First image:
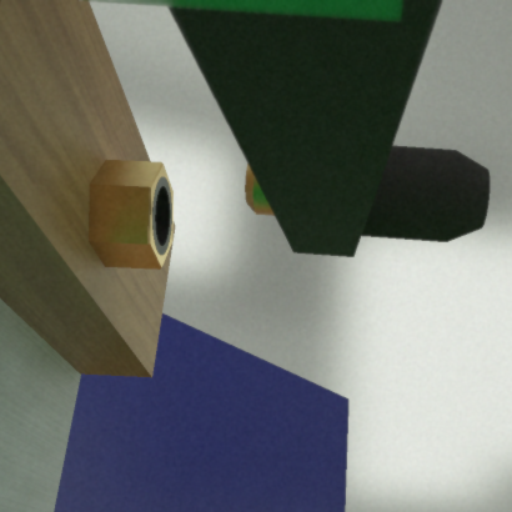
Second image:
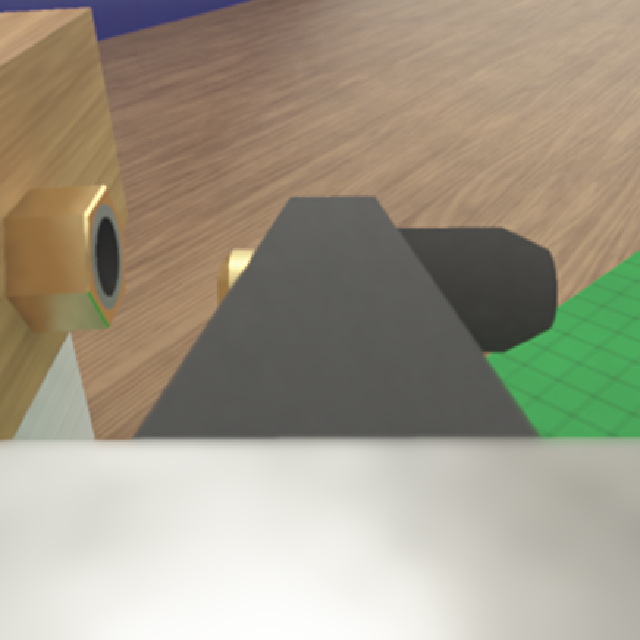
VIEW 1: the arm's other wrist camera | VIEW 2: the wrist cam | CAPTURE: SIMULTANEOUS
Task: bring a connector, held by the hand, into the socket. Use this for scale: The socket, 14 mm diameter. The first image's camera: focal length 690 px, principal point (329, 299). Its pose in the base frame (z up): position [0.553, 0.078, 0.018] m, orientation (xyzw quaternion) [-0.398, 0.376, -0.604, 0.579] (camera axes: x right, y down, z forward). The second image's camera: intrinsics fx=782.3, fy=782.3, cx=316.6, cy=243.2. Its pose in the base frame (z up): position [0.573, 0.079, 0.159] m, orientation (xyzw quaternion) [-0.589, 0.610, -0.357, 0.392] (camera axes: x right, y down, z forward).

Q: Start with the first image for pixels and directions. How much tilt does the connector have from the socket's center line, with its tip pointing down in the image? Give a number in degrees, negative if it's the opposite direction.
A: -2
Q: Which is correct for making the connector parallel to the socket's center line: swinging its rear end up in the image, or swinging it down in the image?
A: Up
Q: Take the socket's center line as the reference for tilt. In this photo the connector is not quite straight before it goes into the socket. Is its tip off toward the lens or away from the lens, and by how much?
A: Away from the lens, 2°
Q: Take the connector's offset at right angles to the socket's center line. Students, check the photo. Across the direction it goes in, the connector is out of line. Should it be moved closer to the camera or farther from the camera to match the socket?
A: Farther
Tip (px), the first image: (248, 182)
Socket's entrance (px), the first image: (162, 216)
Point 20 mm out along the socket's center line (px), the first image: (247, 220)
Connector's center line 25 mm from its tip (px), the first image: (365, 190)
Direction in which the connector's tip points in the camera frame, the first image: [-1.00, -0.08, 0.03]
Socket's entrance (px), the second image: (107, 256)
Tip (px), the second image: (221, 292)
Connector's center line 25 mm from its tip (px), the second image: (383, 290)
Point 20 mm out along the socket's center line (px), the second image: (222, 250)
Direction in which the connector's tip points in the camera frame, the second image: [-1.00, 0.01, 0.02]
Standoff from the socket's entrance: 21.6 mm
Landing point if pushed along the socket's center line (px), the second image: (83, 298)
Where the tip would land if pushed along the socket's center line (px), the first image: (148, 177)
